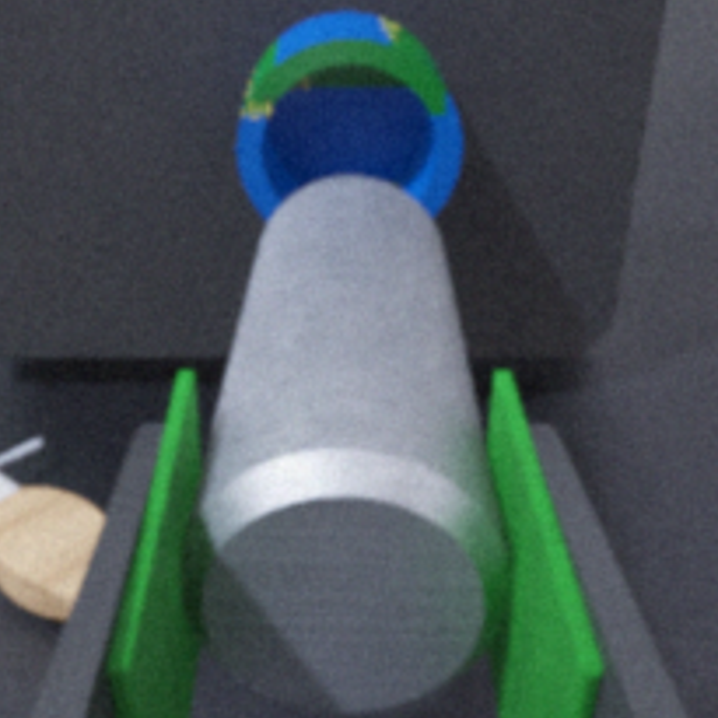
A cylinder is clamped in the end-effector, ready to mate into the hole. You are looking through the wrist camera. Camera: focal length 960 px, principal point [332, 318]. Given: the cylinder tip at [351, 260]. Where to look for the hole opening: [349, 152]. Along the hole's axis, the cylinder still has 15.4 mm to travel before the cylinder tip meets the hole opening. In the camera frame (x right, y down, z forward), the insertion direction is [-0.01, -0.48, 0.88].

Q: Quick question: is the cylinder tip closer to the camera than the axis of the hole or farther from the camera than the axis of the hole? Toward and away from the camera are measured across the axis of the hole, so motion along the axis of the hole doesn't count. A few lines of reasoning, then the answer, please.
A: Leading end at [351, 260], hole at [349, 152]
Gap along the axis ≈ 15.4 mm
Pushed straight in, it lands at [348, 212]
Its miss has a component of 60.3 px farther from the camera
Scale that way ≈ 6.96 px/mm
Offset = 60.3 / 6.96 = 8.7 mm
Answer: Farther
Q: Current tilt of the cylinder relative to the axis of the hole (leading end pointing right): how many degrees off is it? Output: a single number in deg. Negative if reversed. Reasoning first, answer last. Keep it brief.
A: Leading end at [351, 260]
50 mm back along its center line: [345, 504]
If it were straight, that would be at [367, 531]
The difference has a component of 20.4 px left
At about 12.88 px/mm, that's 20.4 / 12.88 = 1.6 mm
Its rear end leans asin(1.6 / 50) = 2° that way, so its leading end points right
Answer: 2
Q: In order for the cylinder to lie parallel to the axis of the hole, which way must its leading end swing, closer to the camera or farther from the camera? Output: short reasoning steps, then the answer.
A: Leading end at [351, 260]
50 mm back along its center line: [345, 504]
If it were straight, that would be at [367, 531]
The difference has a component of 26.7 px closer to the camera
At about 10.04 px/mm, that's 26.7 / 10.04 = 2.7 mm
Its rear end leans asin(2.7 / 50) = 3° that way, so its leading end points farther from the camera
Answer: Closer
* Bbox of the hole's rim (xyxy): [262, 64, 437, 232]
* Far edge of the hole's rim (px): [354, 232]
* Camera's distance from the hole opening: 13.0 cm
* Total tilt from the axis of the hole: 4°
